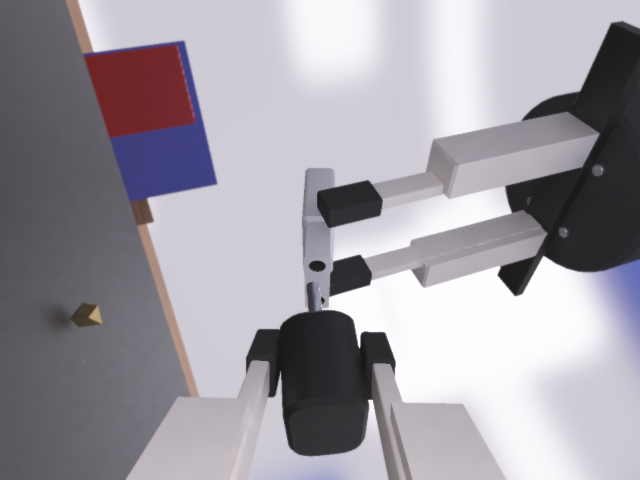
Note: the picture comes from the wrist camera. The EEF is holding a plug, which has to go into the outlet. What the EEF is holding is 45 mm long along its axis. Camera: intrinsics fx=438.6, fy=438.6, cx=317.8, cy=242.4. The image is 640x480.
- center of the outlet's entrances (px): (317, 284)
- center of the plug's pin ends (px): (313, 301)
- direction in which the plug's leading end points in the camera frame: [-0.09, -0.72, 0.69]
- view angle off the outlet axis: 50.8°
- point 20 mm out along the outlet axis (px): (315, 332)
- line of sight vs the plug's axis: 53.8°
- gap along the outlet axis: 5.8 mm
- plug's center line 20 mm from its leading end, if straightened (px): (311, 352)
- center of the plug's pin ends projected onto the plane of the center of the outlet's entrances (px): (313, 288)

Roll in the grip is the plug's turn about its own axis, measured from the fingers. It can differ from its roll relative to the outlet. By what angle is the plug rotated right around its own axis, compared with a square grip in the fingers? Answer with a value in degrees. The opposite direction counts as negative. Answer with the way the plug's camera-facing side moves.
-1.6

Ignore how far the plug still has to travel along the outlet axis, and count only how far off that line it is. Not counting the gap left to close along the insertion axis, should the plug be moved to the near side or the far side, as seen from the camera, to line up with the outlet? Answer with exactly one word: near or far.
near

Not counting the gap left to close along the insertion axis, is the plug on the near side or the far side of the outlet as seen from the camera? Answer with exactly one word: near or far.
far

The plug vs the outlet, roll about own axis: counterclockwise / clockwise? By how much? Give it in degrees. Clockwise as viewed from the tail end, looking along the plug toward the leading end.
1.6° counterclockwise

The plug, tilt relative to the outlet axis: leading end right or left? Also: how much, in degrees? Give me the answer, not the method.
6.6° left

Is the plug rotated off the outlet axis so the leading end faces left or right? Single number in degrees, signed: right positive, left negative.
-6.6
